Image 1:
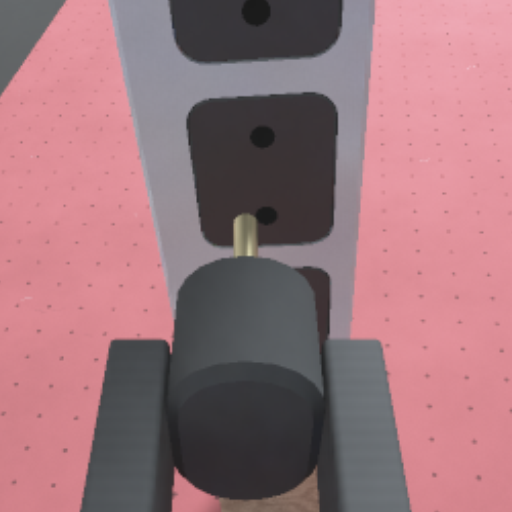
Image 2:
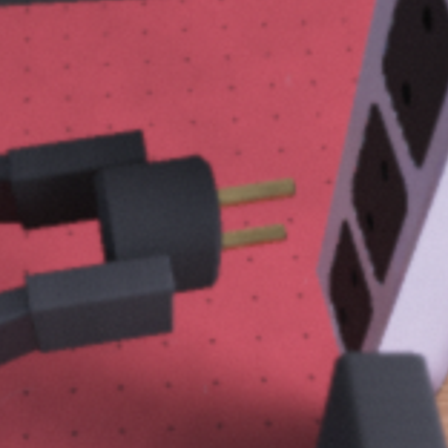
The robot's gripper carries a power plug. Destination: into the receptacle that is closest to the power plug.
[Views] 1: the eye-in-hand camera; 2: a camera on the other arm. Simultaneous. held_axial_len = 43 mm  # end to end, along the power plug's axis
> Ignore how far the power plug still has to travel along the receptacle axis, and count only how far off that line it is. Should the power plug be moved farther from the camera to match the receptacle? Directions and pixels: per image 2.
No
